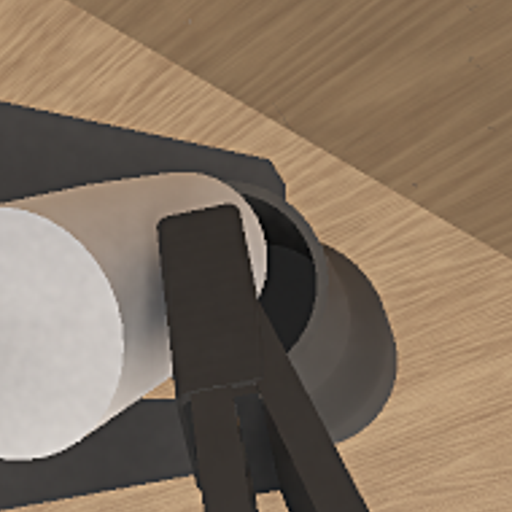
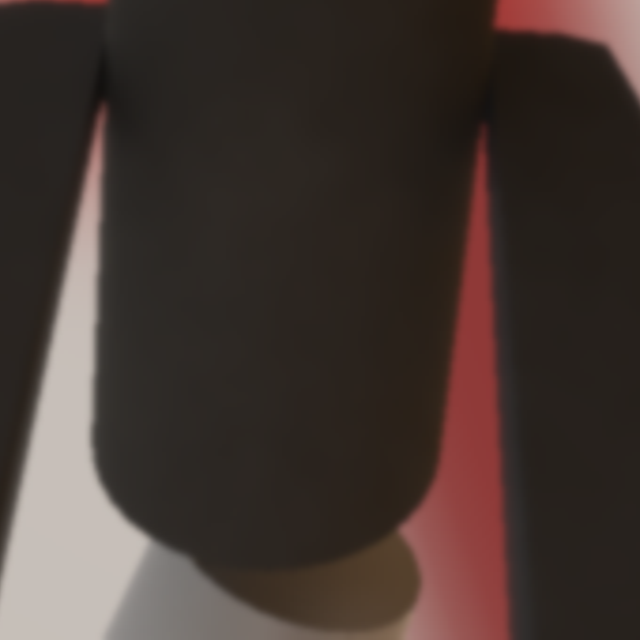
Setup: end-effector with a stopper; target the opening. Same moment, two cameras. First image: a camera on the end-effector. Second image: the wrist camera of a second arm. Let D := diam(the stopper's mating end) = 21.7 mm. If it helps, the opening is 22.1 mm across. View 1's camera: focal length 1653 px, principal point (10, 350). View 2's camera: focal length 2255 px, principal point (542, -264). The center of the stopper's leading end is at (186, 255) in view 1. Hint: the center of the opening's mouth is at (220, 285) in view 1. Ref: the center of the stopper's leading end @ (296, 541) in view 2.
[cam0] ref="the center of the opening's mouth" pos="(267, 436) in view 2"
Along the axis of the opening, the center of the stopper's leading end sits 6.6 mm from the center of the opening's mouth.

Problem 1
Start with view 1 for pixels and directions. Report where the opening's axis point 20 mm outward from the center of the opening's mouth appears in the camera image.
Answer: (196, 264)
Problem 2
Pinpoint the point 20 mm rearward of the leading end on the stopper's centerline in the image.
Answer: (117, 285)
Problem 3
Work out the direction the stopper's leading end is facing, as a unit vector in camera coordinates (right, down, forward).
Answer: [0.45, -0.20, 0.87]
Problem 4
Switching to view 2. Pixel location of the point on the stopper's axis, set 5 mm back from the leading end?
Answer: (271, 600)
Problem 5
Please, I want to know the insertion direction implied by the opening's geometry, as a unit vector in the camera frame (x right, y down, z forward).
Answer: [0.11, -0.89, -0.43]
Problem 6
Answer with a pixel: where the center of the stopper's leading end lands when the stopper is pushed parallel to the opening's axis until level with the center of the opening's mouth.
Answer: (302, 471)
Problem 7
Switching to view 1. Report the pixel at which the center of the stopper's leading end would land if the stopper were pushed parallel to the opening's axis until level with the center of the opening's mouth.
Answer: (194, 263)
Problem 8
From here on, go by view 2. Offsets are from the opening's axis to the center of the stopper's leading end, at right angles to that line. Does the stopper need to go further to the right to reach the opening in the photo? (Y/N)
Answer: N
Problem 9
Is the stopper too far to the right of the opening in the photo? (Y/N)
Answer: Y
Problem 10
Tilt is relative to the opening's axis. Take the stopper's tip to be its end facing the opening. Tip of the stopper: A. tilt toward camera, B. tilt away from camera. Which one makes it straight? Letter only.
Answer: A
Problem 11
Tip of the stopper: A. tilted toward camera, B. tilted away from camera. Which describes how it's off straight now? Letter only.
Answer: B
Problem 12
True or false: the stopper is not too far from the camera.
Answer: True
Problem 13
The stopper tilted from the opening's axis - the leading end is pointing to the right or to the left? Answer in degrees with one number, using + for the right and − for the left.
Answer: 15.9
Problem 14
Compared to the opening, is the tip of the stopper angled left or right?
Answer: Right.
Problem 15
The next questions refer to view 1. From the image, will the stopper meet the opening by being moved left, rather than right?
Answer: No
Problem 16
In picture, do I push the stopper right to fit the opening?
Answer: Yes
